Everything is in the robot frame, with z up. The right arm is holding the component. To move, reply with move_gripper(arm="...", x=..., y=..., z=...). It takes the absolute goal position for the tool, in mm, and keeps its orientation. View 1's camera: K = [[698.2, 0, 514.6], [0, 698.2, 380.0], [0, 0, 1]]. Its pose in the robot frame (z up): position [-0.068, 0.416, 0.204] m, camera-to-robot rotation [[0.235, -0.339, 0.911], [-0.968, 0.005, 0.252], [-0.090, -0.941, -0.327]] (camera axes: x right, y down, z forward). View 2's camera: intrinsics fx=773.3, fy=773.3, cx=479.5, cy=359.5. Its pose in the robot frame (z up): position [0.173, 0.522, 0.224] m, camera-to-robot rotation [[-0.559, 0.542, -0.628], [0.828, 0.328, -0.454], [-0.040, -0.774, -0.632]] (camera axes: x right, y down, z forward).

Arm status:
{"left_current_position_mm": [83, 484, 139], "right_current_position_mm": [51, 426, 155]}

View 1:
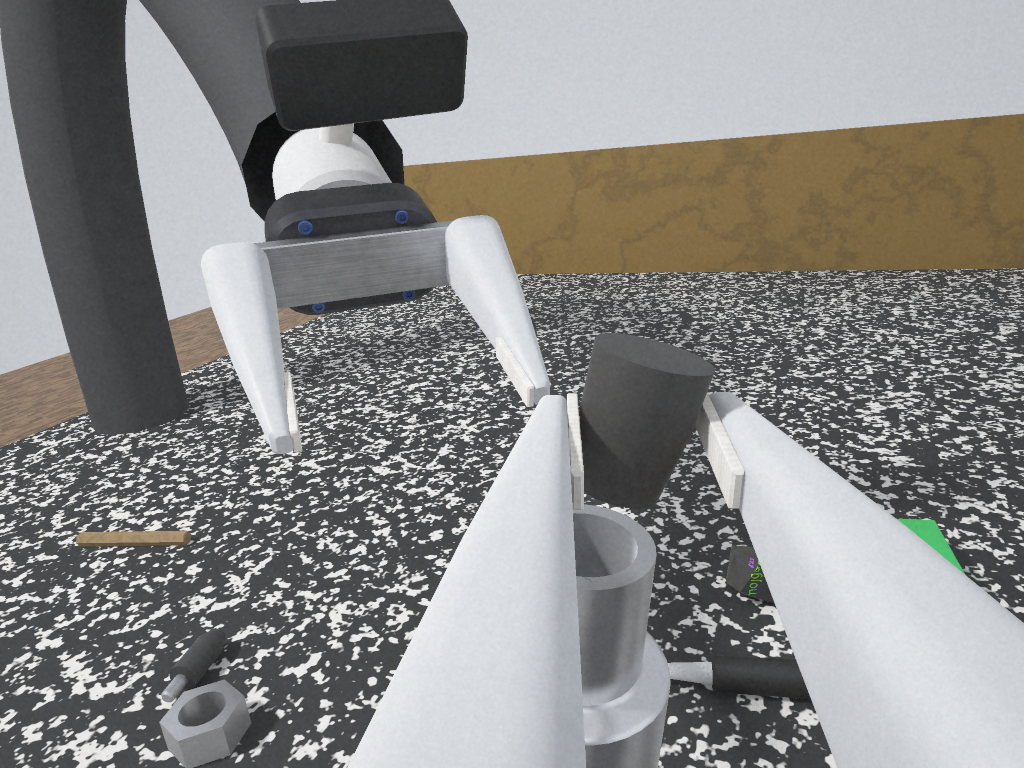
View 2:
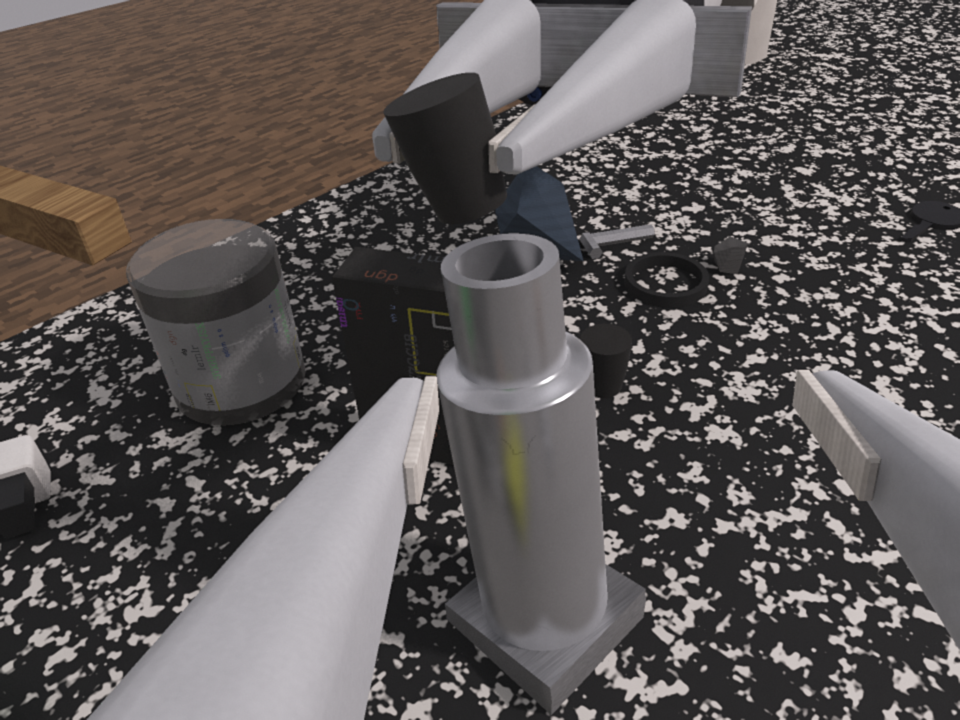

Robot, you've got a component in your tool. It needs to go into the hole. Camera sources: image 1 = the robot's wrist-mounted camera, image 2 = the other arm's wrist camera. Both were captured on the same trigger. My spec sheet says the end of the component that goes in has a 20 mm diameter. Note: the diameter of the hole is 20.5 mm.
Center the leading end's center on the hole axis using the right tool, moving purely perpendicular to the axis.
move_gripper(arm="right", x=50, y=431, z=156)

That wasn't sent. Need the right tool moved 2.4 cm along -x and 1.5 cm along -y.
move_gripper(arm="right", x=27, y=411, z=155)
